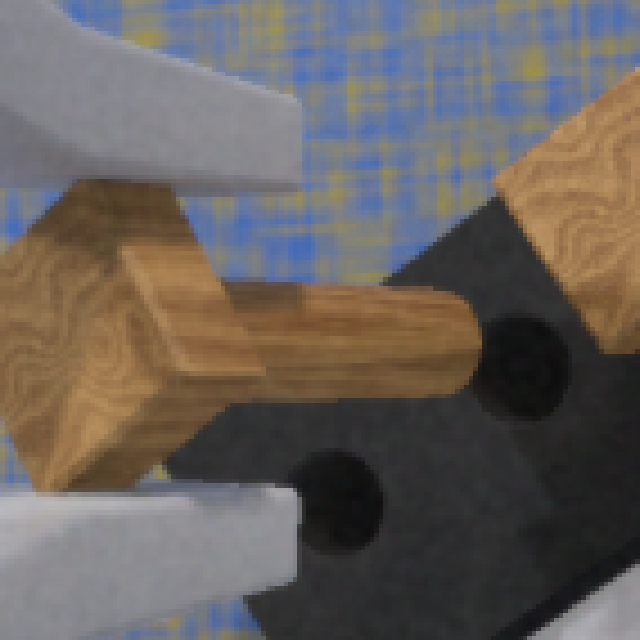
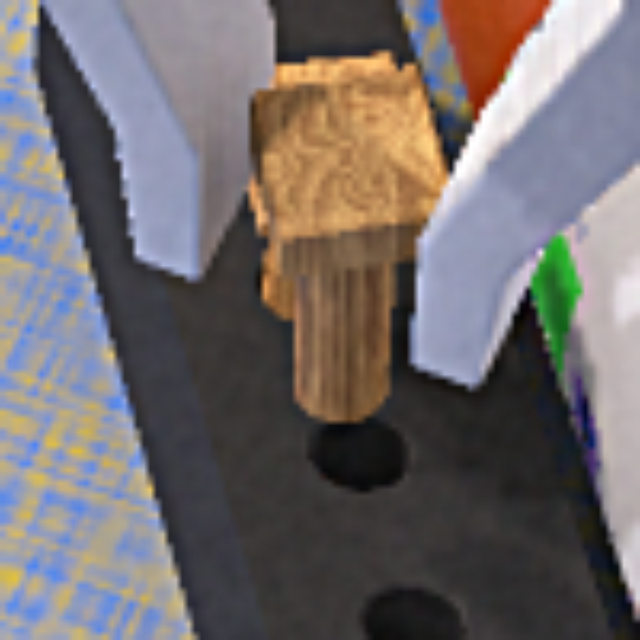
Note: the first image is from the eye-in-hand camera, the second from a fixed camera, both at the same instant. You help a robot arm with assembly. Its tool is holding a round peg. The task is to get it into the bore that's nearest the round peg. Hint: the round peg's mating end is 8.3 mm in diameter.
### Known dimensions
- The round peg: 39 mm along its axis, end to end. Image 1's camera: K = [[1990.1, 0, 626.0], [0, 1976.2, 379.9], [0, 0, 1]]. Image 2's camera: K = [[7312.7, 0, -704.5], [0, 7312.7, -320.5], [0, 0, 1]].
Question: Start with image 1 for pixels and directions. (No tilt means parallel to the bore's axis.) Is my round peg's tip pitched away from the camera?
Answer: No.

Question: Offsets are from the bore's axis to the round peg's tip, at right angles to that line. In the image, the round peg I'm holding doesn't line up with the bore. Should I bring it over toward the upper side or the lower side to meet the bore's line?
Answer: lower

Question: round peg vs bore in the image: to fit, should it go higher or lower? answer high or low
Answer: low

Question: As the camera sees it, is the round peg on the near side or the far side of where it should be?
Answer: the far side

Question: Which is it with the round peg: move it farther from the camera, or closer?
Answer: Move it closer to the camera, 2.6 mm.
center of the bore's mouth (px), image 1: x=517, y=370
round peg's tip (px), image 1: x=436, y=343
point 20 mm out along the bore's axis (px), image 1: x=417, y=369
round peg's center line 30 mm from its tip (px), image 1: x=161, y=339
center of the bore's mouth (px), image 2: x=360, y=451
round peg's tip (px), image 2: x=340, y=382
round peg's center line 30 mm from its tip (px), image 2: x=348, y=203
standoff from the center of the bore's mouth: 10.7 mm
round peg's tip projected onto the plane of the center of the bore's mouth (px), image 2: x=329, y=462
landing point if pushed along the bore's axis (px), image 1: x=488, y=346

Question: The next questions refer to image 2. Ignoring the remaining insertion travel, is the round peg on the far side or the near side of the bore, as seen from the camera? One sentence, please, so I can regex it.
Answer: It is on the near side.

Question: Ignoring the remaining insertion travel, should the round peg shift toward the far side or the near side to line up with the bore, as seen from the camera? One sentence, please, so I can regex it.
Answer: It should shift toward the far side.

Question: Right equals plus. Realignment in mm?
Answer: 2.6 mm
